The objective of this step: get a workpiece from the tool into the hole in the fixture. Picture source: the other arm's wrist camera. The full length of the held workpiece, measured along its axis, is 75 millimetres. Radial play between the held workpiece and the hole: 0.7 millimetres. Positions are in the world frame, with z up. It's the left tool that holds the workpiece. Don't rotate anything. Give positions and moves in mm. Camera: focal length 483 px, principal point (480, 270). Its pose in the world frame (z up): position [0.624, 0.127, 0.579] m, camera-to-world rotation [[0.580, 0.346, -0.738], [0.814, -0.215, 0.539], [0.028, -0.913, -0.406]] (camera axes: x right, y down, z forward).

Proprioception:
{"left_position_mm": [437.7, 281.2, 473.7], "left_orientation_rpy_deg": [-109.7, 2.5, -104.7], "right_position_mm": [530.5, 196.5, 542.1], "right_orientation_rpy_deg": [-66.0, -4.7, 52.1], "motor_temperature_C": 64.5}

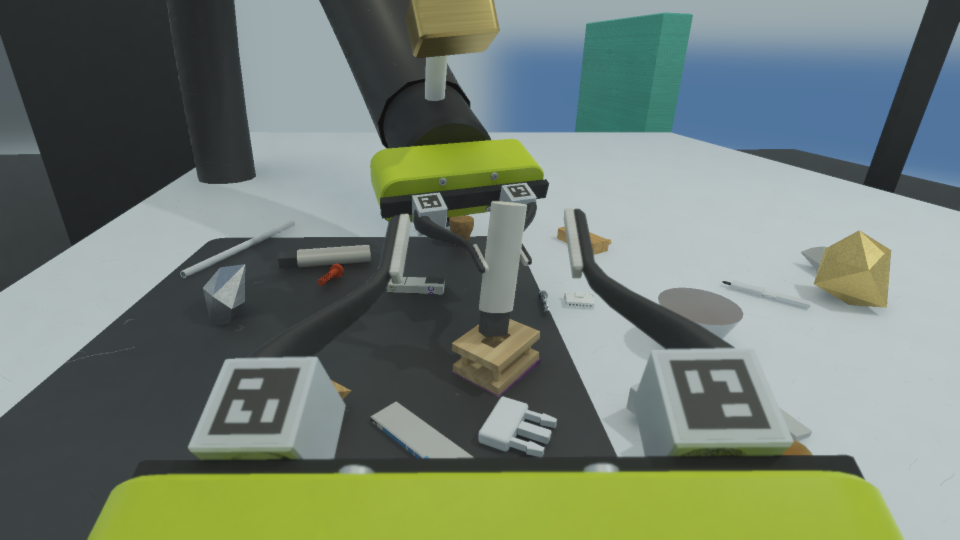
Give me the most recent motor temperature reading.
64.5 C

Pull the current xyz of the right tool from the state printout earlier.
[530.5, 196.5, 542.1]
